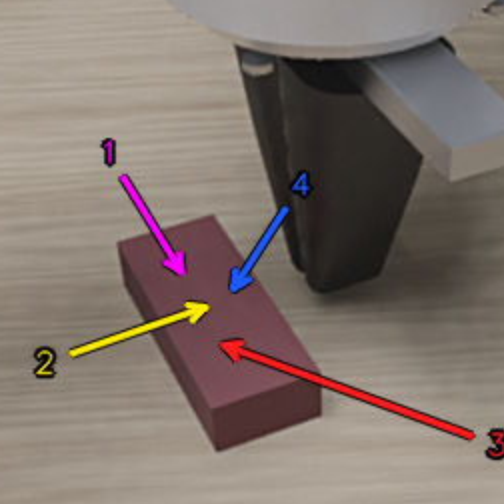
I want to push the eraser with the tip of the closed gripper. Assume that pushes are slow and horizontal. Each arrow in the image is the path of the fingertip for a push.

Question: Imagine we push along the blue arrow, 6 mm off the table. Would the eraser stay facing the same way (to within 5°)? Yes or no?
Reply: No
